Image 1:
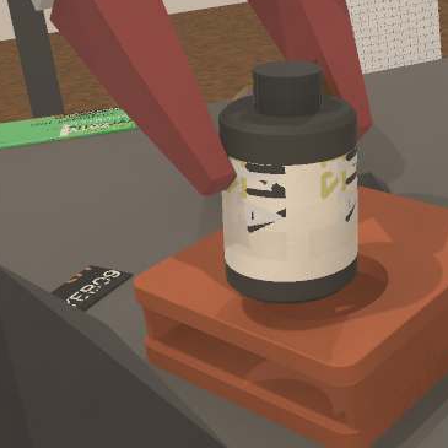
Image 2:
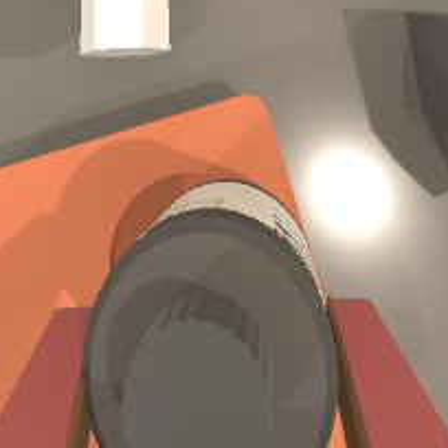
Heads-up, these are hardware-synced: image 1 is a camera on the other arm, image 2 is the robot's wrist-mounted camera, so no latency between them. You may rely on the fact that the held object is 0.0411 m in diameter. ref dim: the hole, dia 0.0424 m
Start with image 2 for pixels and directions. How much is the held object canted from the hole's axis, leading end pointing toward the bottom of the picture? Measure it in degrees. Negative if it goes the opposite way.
0
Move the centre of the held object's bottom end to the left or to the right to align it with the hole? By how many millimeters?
left, 11 mm
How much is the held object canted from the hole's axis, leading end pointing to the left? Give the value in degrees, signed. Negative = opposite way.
-6
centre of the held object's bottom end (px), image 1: [292, 275]
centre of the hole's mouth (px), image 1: [323, 283]
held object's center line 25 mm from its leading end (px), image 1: [290, 201]
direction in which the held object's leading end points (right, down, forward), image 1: [-0.02, 0.96, 0.27]
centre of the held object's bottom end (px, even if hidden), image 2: [230, 267]
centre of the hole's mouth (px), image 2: [188, 259]
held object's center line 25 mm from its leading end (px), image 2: [221, 301]
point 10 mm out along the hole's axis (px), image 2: [187, 269]
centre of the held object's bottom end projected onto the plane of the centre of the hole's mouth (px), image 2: [228, 259]
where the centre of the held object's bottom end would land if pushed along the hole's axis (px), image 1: [295, 296]
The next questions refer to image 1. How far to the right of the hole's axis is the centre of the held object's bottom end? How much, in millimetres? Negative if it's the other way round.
-10
